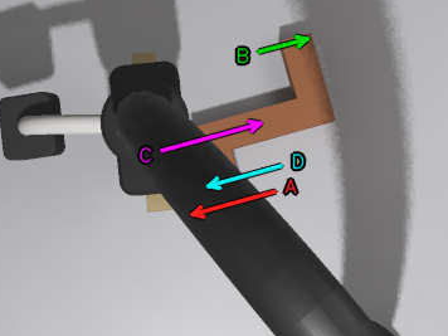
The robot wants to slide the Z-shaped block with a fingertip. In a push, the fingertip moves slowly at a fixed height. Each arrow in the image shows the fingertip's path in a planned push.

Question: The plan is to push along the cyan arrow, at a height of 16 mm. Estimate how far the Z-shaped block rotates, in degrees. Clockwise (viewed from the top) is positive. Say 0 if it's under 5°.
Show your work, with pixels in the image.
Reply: The push goes from [280, 165] to [208, 185].
In the image, it goes mostly left.
The center of mass is at [263, 124].
The push's line passes below the center of mass.
Pushing left, below the center of mass, turns it clockwise.
Answer: 14
